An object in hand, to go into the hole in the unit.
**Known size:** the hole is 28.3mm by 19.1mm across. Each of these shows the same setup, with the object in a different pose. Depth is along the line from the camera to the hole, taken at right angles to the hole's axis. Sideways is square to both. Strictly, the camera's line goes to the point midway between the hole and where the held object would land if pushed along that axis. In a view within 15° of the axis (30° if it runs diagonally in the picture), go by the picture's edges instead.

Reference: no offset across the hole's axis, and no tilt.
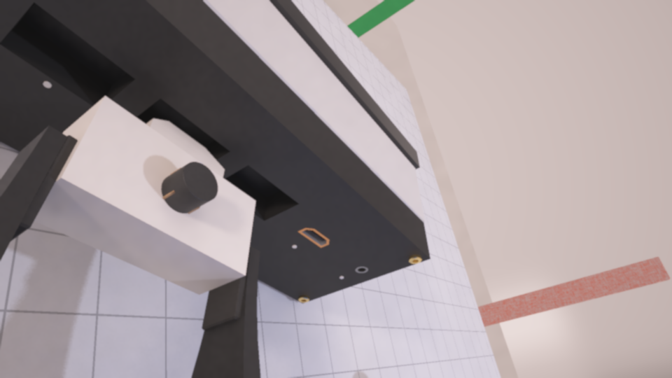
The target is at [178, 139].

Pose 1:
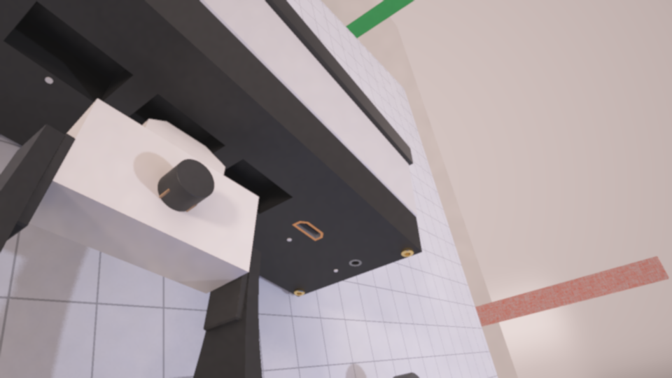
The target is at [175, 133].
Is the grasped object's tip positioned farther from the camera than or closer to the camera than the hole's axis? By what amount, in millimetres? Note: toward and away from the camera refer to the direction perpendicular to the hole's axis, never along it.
closer, 3.3 mm
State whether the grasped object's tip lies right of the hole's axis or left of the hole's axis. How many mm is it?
right, 1.5 mm
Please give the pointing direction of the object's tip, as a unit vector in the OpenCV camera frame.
[-0.02, -0.77, 0.64]

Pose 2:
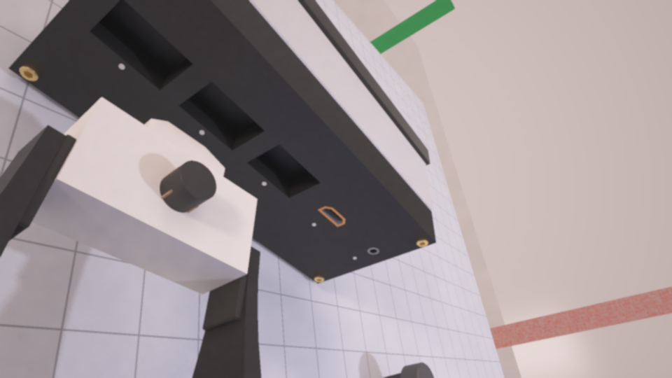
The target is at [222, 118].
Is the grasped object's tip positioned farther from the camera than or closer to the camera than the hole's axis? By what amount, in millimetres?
closer, 6.9 mm
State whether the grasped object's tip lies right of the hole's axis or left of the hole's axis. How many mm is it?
left, 11.3 mm
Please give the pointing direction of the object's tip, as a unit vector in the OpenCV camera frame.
[-0.02, -0.77, 0.64]

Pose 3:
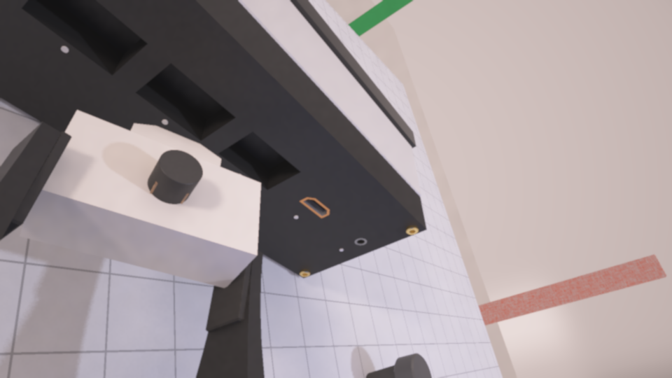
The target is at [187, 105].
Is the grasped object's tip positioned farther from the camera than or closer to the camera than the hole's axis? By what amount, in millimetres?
farther, 4.2 mm
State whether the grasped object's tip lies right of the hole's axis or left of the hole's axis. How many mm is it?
left, 0.3 mm
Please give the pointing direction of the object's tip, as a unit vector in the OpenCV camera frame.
[-0.08, -0.73, 0.67]

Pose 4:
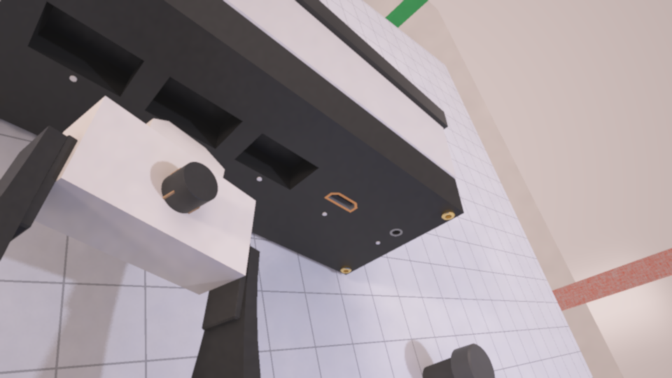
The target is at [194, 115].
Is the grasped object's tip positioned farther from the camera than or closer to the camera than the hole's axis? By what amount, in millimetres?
closer, 0.5 mm
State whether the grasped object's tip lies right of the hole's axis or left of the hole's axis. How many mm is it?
left, 2.5 mm
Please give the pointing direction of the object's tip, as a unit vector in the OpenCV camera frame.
[-0.02, -0.77, 0.64]
